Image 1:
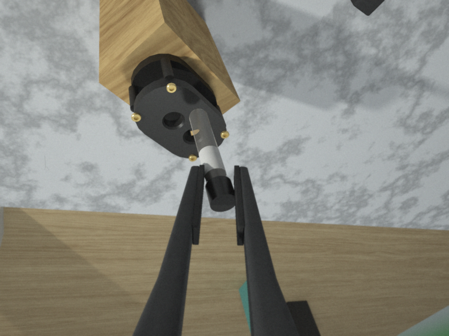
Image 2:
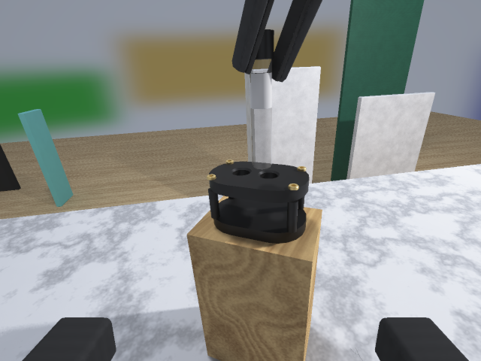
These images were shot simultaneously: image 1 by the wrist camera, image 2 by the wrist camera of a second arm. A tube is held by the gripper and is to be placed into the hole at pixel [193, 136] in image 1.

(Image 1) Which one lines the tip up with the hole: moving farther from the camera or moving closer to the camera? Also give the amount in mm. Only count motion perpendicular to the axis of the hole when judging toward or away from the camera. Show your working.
Image 1: tip at (197, 115), hole at (193, 136)
Image 2: tip at (261, 166), hole at (241, 171)
Let g be the gap along the axis, d the offset away from image 1's camera, and s the offset to the right in image 1
s ≈ 5.0 mm
In image 1 it looks -9.2 mm out along the axis: 0.68 g + 0.74 d - 0.01 s = -9.2
In image 2 it looks 1.9 mm out along the axis: 0.93 g + 0.29 d - 0.24 s = 1.9
Solving: g = 10.1 mm, d = -21.6 mm
Final answer: Farther, 21.6 mm

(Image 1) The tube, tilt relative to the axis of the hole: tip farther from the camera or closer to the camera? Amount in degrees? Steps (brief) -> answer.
If it were straight, the tube would be seen about 39° from end-on
It's seen about 39° from end-on
Its back end leans 39 - 39 = 0°
Final answer: 0°

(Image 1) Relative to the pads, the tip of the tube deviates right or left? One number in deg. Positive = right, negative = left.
-14

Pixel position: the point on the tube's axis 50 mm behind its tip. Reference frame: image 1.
(221, 196)

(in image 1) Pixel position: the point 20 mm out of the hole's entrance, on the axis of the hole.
(200, 162)

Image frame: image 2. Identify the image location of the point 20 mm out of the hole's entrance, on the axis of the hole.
(239, 135)

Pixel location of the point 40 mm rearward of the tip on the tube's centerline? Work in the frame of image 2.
(260, 71)

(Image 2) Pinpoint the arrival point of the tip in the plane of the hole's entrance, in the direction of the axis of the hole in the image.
(262, 186)

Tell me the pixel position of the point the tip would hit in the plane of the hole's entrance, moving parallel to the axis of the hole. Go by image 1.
(194, 102)
